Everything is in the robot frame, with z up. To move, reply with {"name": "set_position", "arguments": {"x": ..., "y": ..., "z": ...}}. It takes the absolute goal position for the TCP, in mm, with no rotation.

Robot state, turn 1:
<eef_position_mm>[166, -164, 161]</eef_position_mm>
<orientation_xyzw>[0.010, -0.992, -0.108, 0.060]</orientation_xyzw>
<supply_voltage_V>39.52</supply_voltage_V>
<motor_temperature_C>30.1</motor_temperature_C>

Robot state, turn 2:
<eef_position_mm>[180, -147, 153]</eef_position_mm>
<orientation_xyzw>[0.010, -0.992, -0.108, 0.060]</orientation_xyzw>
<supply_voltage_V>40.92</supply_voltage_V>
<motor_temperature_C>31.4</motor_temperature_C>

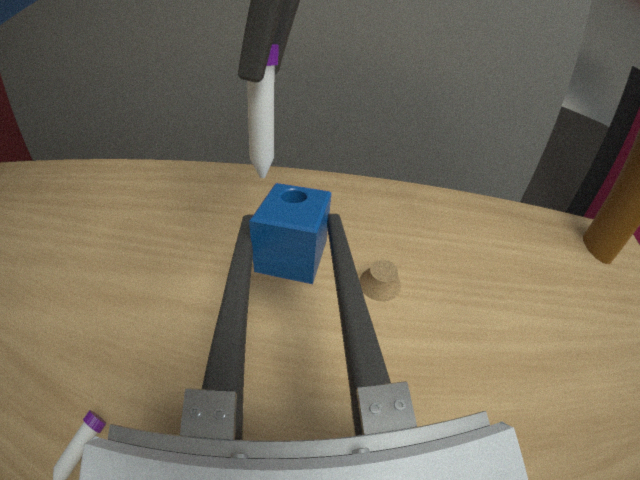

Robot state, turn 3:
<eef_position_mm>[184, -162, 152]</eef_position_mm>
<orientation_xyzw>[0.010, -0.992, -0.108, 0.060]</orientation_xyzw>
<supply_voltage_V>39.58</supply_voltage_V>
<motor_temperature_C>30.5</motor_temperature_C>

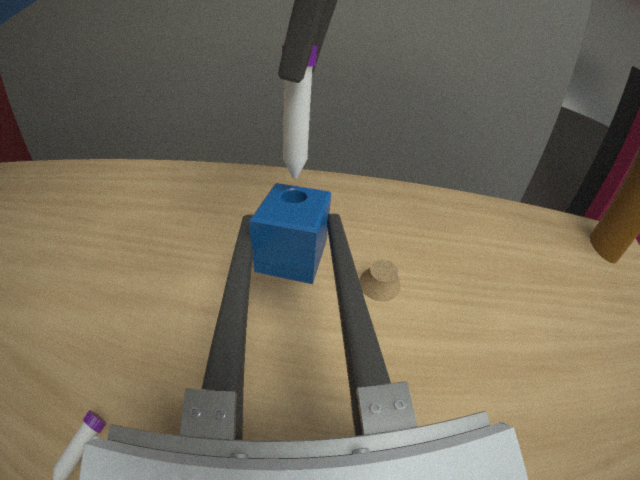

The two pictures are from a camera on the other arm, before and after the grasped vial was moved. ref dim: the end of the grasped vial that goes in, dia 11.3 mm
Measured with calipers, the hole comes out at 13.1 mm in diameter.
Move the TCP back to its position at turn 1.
{"name": "set_position", "arguments": {"x": 166, "y": -164, "z": 161}}
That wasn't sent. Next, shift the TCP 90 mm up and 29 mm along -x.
{"name": "set_position", "arguments": {"x": 155, "y": -162, "z": 242}}
